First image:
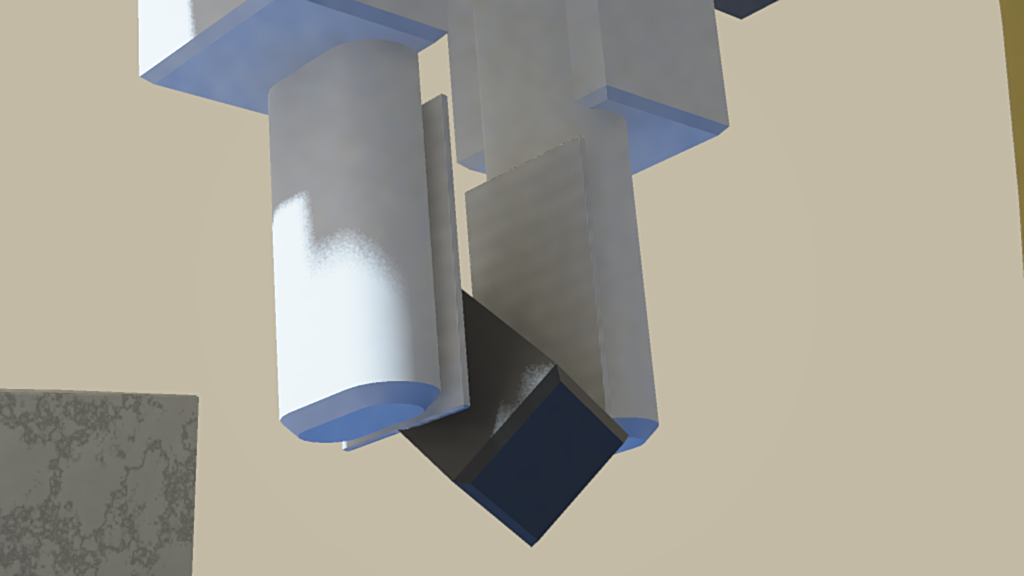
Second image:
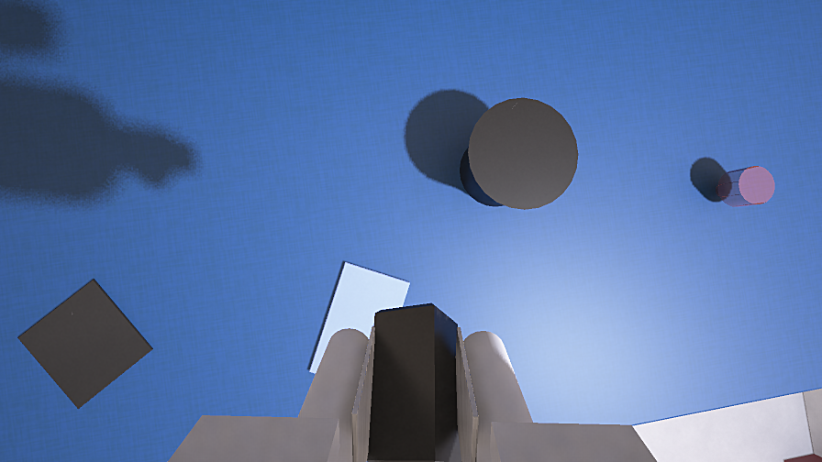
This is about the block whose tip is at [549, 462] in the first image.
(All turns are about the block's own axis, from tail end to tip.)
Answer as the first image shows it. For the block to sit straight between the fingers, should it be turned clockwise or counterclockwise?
Counterclockwise
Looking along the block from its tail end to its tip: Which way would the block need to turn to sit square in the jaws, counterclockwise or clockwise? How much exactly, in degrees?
25 deg clockwise
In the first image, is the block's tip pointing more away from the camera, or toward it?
Toward
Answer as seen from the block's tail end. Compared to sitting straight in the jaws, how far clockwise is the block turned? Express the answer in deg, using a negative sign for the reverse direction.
-25
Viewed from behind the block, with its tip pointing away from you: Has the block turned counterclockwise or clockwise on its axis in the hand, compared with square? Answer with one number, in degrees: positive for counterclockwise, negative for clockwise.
25
